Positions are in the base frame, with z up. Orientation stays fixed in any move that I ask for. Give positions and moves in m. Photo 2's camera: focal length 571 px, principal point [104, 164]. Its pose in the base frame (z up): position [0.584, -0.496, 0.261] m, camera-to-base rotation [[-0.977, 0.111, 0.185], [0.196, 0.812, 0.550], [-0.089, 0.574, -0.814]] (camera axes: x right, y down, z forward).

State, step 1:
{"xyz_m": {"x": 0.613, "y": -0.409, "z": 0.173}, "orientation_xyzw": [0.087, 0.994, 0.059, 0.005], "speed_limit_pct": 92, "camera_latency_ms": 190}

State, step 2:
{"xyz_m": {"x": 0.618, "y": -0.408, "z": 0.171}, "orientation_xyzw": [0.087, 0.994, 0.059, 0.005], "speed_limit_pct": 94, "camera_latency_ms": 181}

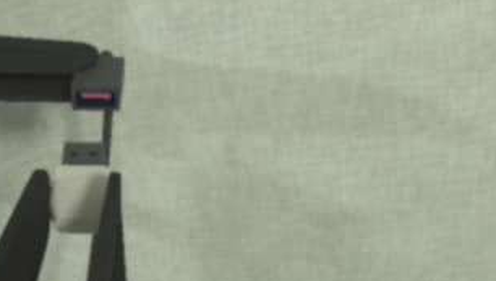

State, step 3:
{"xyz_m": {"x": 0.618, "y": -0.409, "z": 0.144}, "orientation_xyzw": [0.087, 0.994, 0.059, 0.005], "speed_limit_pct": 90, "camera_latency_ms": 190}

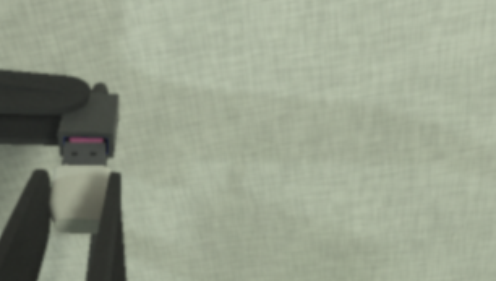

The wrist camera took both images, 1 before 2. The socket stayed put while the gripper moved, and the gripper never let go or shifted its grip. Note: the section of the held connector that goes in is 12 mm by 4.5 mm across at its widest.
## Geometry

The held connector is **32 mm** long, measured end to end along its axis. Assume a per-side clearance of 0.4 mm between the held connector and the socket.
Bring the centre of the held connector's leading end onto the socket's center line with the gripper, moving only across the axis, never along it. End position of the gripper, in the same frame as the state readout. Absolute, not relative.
{"x": 0.618, "y": -0.409, "z": 0.144}
